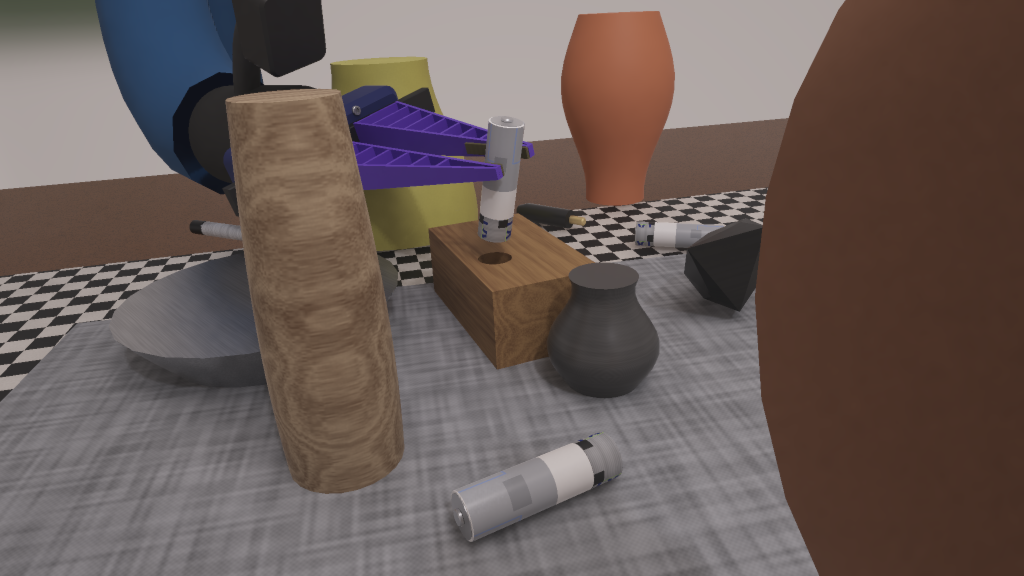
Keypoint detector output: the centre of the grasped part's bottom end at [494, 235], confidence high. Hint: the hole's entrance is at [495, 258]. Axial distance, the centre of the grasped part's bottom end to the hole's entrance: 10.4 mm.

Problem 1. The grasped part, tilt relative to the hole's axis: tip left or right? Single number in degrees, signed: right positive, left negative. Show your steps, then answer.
Tip at [494, 235]
50 mm back along its center line: [506, 121]
If it were straight, that would be at [487, 116]
The difference has a component of 19.0 px right
At about 2.54 px/mm, that's 19.0 / 2.54 = 7.5 mm
Its rear end leans asin(7.5 / 50) = 9° that way, so its tip points left
Final answer: -9

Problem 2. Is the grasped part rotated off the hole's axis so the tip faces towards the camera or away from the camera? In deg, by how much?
8° away

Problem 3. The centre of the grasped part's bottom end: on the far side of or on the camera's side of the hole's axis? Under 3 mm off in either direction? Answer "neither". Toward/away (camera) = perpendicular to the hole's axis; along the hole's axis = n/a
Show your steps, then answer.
Tip at [494, 235], hole at [495, 258]
Gap along the axis ≈ 10.4 mm
Pushed straight in, it lands at [495, 258]
Its miss has a component of 0.0 px away from the camera
Scale that way ≈ 0.82 px/mm
Offset = 0.0 / 0.82 = 0.0 mm
Final answer: neither
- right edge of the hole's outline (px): [511, 257]
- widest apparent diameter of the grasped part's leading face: 33 px
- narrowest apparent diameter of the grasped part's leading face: 15 px
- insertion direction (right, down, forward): [0.04, 0.92, 0.39]
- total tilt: 12°
